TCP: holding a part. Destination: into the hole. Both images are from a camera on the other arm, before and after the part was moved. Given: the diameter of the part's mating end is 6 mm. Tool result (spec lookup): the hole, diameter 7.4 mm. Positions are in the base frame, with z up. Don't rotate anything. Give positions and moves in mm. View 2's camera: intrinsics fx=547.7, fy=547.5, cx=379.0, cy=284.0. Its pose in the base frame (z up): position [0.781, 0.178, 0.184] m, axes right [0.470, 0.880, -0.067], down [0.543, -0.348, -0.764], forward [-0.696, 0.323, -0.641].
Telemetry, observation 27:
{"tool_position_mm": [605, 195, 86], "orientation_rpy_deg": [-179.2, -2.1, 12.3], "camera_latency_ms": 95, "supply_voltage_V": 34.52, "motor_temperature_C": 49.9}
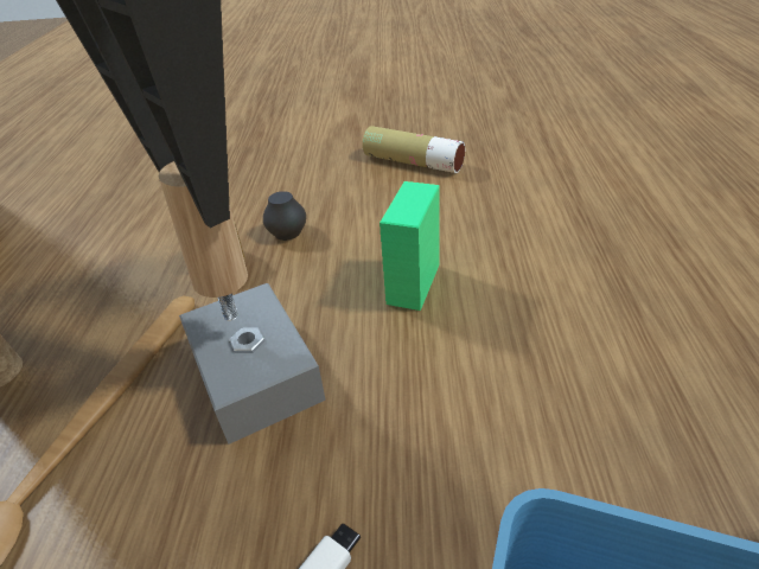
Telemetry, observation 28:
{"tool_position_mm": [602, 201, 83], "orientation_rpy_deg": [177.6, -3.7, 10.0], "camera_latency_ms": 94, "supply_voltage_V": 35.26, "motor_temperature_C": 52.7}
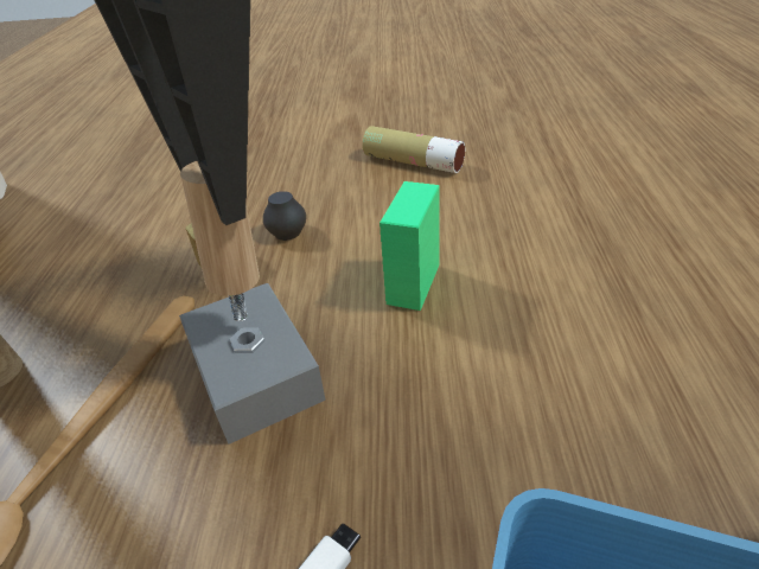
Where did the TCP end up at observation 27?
[605, 195, 86]
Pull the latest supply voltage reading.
35.26 V
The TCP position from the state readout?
[602, 201, 83]
